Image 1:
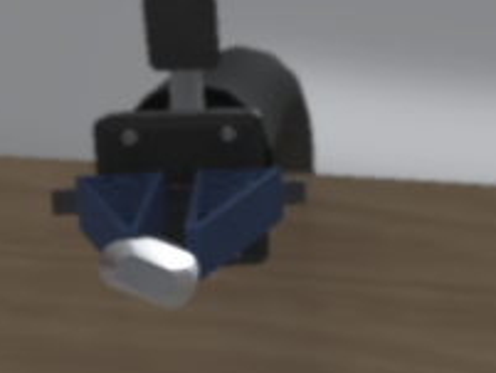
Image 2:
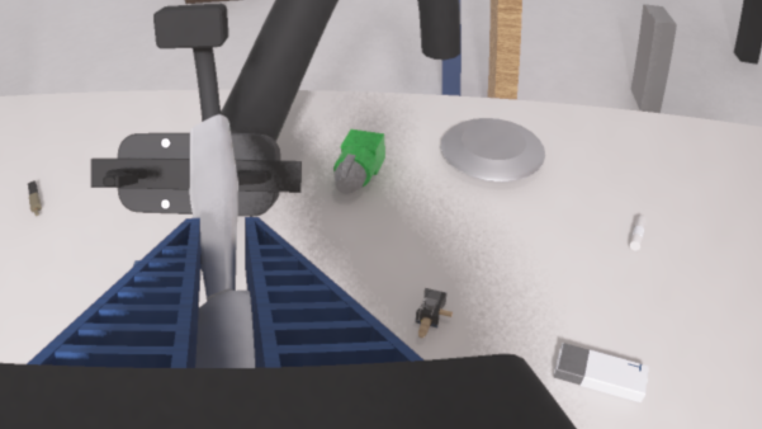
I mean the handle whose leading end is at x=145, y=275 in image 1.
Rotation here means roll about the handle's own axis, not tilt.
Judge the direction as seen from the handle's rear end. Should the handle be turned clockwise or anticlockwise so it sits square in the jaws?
Clockwise
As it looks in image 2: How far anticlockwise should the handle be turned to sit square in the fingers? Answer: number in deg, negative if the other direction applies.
-26.4
